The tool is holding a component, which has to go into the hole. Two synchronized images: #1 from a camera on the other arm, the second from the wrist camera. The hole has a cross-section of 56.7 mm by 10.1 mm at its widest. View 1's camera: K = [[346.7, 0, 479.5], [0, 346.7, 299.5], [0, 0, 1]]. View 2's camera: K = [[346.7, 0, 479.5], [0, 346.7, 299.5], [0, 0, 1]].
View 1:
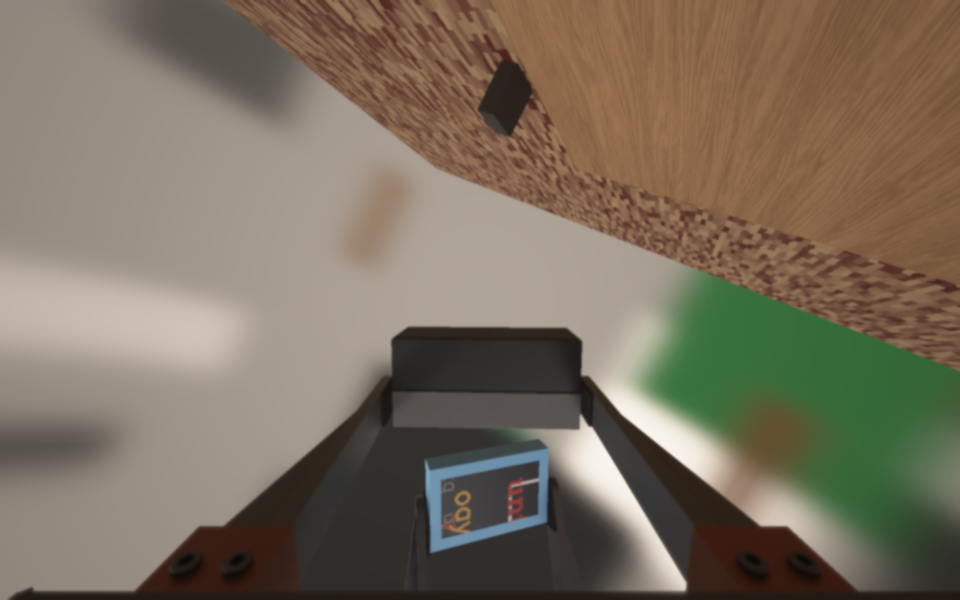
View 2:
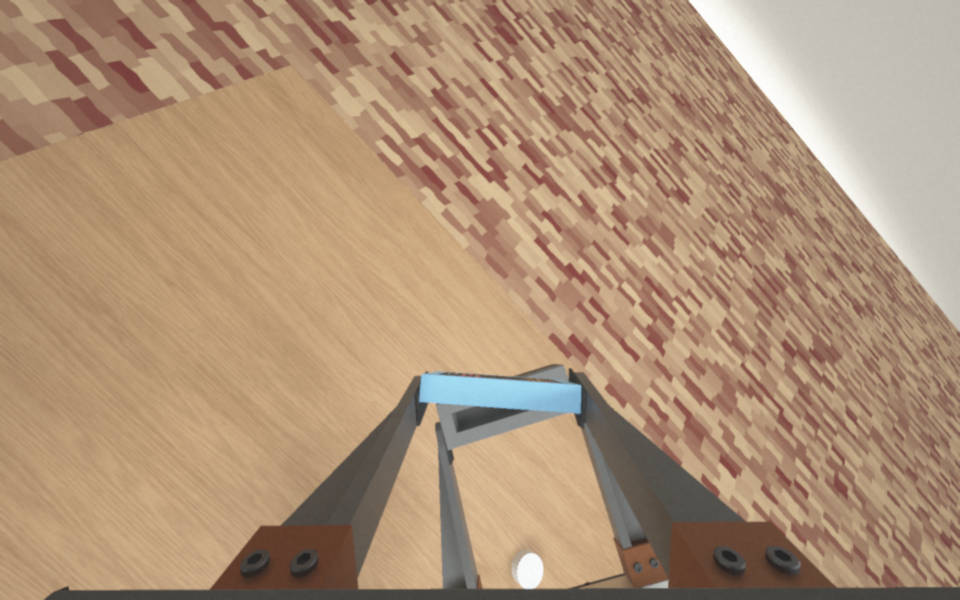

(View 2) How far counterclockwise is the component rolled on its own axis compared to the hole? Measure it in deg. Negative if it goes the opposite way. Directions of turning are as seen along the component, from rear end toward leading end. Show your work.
Across its leading end, its midline runs from (436,381) to (560,390)
Matched to the hole, that would run from (438,404) to (556,367)
So it's rolled about 21° clockwise
So: -21
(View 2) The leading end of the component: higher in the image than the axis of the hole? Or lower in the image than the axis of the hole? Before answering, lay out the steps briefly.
Leading end at (497,385), hole at (506,406)
Gap along the axis ≈ 23.9 mm
Pushed straight in, it lands at (497,382)
Its miss has a component of 24.5 px toward the top of the picture
Scale that way ≈ 1.98 px/mm
Offset = 24.5 / 1.98 = 12.4 mm
So: Higher
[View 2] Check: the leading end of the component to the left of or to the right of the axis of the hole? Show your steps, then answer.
Leading end at (497,385), hole at (506,406)
Gap along the axis ≈ 23.9 mm
Pushed straight in, it lands at (497,382)
Its miss has a component of 9.3 px left
Scale that way ≈ 1.93 px/mm
Offset = 9.3 / 1.93 = 4.8 mm
So: Left
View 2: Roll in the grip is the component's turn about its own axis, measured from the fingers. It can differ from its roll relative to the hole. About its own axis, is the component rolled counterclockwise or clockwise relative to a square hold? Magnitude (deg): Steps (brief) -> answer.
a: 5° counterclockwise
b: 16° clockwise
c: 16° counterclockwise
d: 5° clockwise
Across its leading end, its midline runs from (436,381) to (560,390)
Square in the fingers, that would run from (436,387) to (559,384)
So it's rolled about 5° clockwise
So: d
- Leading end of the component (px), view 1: (488,453)
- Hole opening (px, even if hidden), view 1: (486,415)
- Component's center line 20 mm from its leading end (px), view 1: (488,494)
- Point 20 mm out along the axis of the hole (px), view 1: (485,461)
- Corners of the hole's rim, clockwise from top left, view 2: (451,413), (555,381), (562,400), (456,433)
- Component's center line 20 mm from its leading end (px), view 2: (498,389)
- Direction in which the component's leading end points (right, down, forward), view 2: [0.03, 0.17, 0.98]
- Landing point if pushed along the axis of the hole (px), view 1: (489,402)
